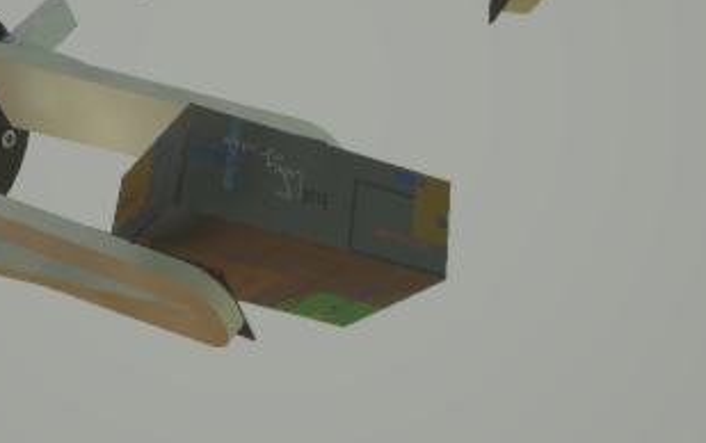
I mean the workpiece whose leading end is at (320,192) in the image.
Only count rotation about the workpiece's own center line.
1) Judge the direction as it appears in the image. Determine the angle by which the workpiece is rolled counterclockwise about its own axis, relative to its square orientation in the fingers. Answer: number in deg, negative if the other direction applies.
29

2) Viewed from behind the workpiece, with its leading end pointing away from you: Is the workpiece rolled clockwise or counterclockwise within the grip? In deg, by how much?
29° clockwise
